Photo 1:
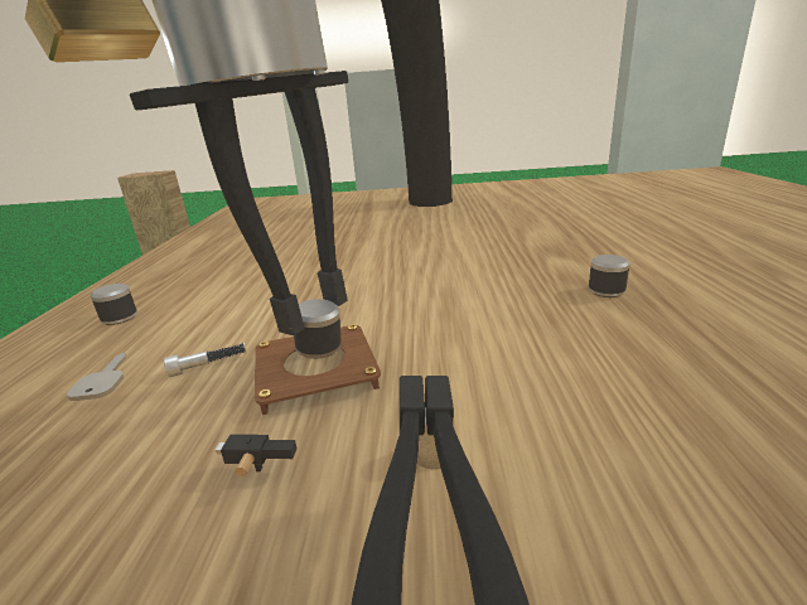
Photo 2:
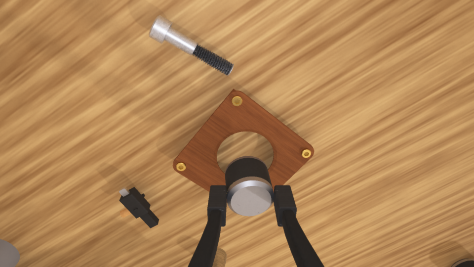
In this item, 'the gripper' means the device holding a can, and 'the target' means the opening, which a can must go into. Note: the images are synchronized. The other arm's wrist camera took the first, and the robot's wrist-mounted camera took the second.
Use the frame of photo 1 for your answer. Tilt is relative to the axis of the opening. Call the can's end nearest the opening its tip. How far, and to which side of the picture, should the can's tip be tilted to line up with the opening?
4° to the right
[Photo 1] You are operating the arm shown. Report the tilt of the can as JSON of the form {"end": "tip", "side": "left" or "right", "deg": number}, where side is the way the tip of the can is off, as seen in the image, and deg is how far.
{"end": "tip", "side": "left", "deg": 4}
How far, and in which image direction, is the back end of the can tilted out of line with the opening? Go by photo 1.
4° to the right
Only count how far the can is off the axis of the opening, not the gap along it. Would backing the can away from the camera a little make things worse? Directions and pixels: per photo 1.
No
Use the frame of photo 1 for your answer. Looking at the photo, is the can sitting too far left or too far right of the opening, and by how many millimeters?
Too far right, 3.3 mm
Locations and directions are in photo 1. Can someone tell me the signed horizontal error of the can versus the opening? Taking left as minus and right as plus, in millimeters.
+3.3 mm
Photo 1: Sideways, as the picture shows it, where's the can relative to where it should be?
Too far right
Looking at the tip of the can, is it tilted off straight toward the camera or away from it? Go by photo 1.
Away
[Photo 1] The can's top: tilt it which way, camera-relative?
Away from the camera.
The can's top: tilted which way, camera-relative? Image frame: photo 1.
Toward the camera.
